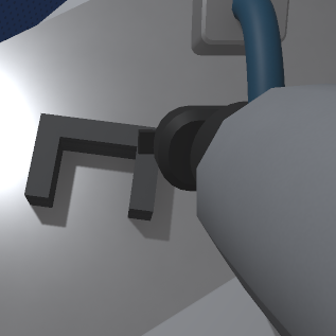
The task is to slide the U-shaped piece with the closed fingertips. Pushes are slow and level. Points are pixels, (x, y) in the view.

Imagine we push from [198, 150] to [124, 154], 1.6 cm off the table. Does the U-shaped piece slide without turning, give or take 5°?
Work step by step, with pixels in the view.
In the view, it goes mostly left.
The center of mass is at [97, 158].
The push's line passes through the center of mass.
Pushing left, through the center of mass, slides it with almost no turn.
Answer: Yes.
